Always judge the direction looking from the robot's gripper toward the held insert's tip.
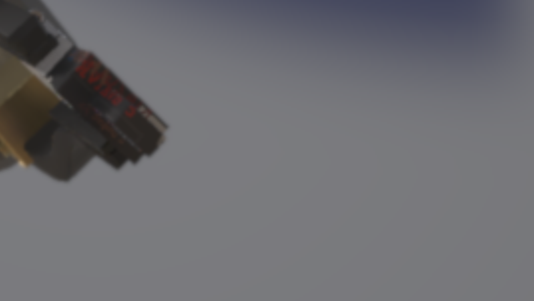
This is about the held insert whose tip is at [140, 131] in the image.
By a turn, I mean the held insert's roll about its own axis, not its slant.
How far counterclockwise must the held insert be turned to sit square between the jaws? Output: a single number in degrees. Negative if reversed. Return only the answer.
7.0
